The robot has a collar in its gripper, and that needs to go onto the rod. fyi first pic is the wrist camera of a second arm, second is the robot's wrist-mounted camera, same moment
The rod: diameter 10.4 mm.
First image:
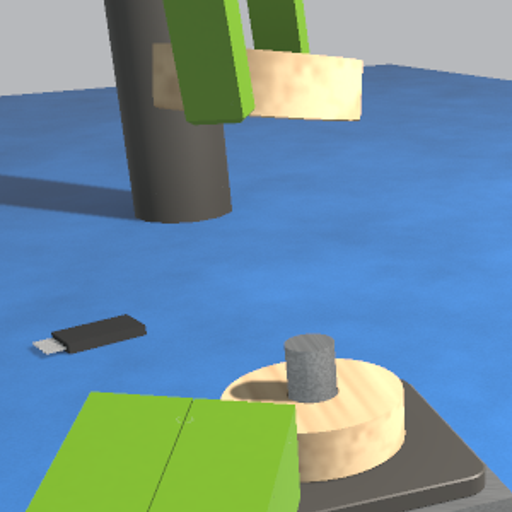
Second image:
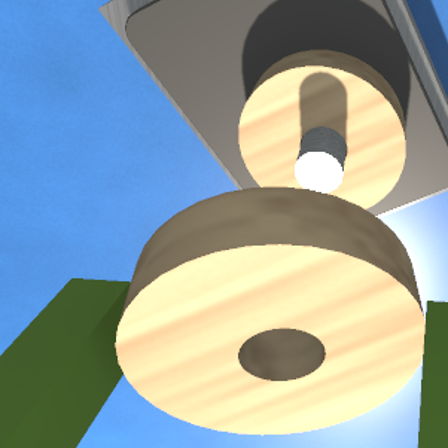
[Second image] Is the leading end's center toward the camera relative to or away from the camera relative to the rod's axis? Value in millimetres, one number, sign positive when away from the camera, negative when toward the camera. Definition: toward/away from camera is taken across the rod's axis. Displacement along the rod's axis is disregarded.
-6

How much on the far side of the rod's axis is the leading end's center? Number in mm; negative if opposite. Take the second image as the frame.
-6

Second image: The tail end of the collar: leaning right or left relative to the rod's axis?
Right

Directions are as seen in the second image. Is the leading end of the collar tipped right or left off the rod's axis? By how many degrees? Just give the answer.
8.3 degrees left

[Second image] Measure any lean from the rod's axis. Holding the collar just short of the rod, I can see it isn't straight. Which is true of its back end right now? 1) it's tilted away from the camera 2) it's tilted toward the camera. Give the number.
1

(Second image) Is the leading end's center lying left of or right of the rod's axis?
Left

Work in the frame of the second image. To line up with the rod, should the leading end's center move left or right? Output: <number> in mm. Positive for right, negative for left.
1
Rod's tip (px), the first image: (309, 342)
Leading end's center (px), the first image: (259, 113)
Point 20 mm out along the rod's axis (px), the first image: (302, 250)
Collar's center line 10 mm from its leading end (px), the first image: (260, 59)
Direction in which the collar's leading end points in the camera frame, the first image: [-0.07, 0.96, 0.26]
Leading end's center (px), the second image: (283, 295)
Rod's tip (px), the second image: (318, 173)
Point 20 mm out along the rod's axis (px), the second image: (308, 224)
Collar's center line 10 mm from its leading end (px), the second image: (282, 348)
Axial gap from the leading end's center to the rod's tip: 47 mm
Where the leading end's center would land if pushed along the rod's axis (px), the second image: (317, 146)
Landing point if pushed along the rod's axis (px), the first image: (279, 341)

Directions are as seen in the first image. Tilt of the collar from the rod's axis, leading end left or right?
Left

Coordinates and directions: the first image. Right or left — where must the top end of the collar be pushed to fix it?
It must be pushed to the left.
